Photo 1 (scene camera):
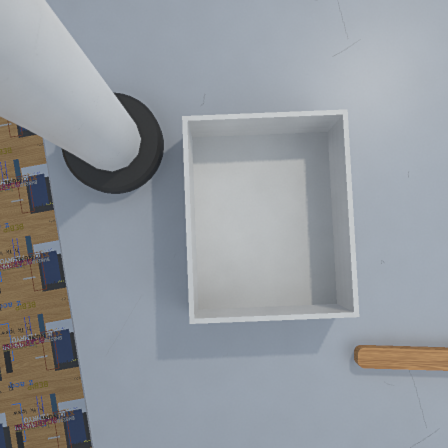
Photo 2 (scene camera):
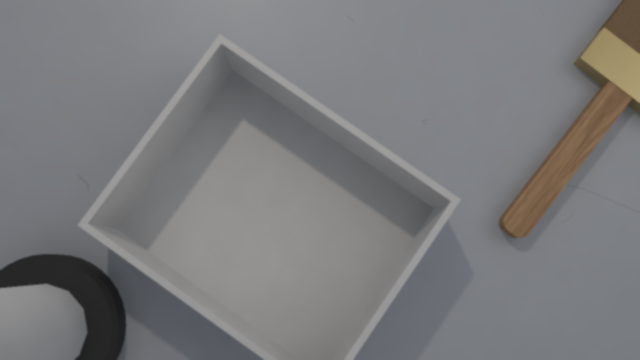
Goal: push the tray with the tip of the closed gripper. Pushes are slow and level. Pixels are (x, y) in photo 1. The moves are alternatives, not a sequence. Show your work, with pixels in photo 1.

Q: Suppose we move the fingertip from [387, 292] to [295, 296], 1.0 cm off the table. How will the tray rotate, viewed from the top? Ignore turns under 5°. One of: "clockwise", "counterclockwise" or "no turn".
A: Center of mass: [265, 218]
Looking along the push, its line passes 7.0 cm left of the center of mass.
Pushing on the left turns it clockwise.
Answer: clockwise

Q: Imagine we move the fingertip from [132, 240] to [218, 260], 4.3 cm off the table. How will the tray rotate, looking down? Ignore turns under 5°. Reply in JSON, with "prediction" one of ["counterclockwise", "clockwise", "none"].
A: Center of mass: [265, 218]
Looking along the push, its line passes 4.4 cm right of the center of mass.
Pushing on the right turns it counterclockwise.
Answer: {"prediction": "counterclockwise"}

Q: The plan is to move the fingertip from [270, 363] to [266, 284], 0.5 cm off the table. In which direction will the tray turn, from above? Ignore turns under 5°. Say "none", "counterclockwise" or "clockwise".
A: Center of mass: [265, 218]
The line of the push goes through the center of mass.
That leaves almost no lever to turn it.
Answer: none

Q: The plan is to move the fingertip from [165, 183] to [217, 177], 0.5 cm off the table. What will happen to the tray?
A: Center of mass: [265, 218]
Looking along the push, its line passes 4.4 cm left of the center of mass.
Pushing on the left turns it clockwise.
Answer: It slides, and turns clockwise by about 15° (seen from above).

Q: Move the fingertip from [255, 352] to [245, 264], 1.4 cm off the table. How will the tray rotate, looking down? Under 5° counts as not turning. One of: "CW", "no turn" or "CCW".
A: Center of mass: [265, 218]
Looking along the push, its line passes 2.2 cm left of the center of mass.
Pushing on the left turns it clockwise.
Answer: CW
